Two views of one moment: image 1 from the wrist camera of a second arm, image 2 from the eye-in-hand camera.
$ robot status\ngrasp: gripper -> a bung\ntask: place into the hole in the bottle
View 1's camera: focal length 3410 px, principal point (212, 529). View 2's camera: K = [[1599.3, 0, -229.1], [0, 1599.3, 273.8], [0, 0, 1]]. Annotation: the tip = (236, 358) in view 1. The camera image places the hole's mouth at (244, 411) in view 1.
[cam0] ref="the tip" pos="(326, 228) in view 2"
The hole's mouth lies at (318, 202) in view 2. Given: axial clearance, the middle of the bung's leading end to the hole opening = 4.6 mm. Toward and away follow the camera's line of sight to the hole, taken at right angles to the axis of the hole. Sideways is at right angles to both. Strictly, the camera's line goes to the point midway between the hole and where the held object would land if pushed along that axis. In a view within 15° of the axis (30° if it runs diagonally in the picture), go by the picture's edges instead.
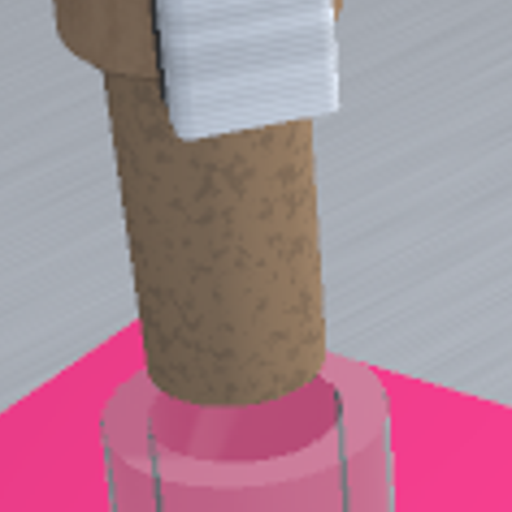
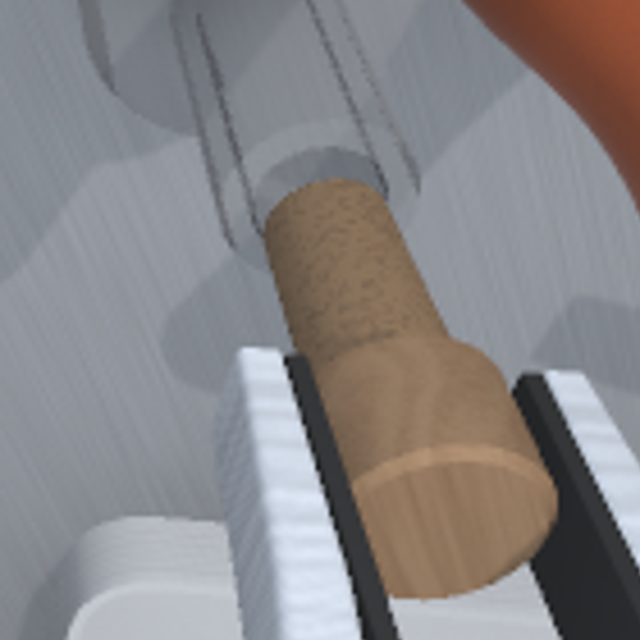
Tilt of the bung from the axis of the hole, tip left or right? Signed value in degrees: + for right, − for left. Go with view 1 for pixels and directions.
1
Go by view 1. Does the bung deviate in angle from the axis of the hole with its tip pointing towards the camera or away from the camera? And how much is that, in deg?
2° away
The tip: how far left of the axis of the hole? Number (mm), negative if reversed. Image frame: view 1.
0.2
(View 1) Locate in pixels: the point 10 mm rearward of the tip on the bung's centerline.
(224, 241)
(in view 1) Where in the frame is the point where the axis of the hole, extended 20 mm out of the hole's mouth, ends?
(222, 172)
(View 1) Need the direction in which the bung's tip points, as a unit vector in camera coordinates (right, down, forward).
[0.09, 0.82, 0.57]
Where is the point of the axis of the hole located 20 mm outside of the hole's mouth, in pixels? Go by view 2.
(358, 318)
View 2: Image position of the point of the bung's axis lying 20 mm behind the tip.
(373, 353)
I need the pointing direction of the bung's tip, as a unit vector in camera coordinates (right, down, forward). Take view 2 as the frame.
[0.04, -0.63, 0.77]
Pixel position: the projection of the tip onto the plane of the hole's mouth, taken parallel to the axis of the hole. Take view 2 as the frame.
(317, 204)
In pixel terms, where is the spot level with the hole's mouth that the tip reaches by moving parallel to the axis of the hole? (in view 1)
(241, 411)
